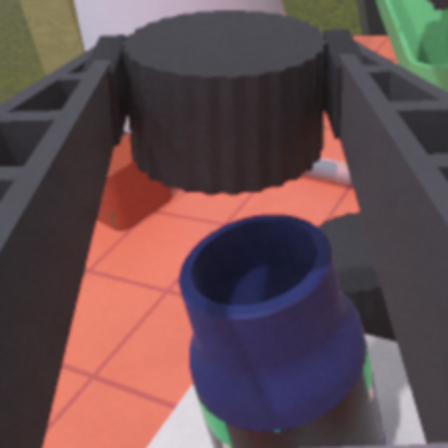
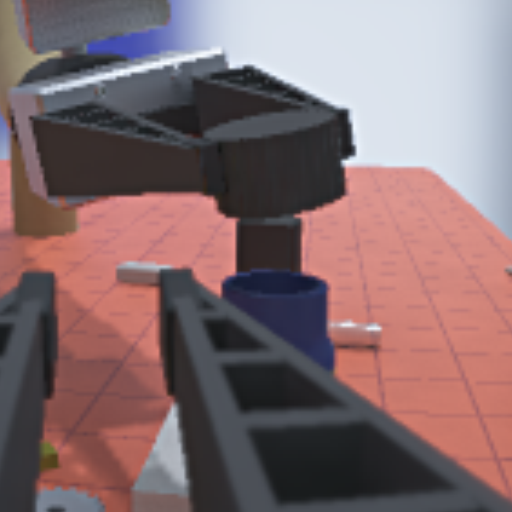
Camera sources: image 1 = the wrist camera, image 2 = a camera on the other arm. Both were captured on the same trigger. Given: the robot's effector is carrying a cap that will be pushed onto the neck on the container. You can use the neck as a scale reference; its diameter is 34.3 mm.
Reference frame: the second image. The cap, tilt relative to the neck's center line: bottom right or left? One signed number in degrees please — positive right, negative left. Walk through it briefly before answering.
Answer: Bottom at (282, 199)
20 mm back along its center line: (271, 134)
If it were straight, that would be at (283, 133)
The difference has a component of 11.5 px left
At about 3.34 px/mm, that's 11.5 / 3.34 = 3.4 mm
Its back end leans asin(3.4 / 20) = 10° that way, so its bottom points right
Answer: +10
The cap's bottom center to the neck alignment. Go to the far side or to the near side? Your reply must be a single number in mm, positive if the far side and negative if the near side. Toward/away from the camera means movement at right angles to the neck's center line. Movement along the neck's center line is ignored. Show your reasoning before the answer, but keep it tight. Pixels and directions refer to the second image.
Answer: The second image: bottom at (282, 199), neck at (275, 282)
The first image: bottom at (227, 144), neck at (253, 259)
Let g be the gap along the axis, d the offset away from the second image's camera, and s the offset to the right in the second image
s ≈ 1.4 mm
In the second image it looks 25.3 mm out along the axis: 0.97 g + 0.25 d = 25.3
In the first image it looks 23.7 mm out along the axis: 0.8 g - 0.48 d + 0.36 s = 23.7
Solving: g = 27.0 mm, d = -3.4 mm
Answer: +3.4
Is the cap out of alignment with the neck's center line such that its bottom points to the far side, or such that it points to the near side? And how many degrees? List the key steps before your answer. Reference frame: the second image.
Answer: If it were straight, the cap would be seen about 82° from end-on
It's seen about 75° from end-on
Its back end leans 82 - 75 = 7° to the near side, so its bottom points to the far side
Answer: 7° to the far side
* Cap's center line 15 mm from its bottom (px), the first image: (226, 78)
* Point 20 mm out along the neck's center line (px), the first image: (233, 181)
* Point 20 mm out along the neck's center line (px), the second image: (277, 219)
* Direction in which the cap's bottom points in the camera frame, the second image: [0.20, 0.93, 0.31]
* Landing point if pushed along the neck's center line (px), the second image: (279, 285)
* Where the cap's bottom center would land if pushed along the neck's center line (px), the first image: (254, 248)
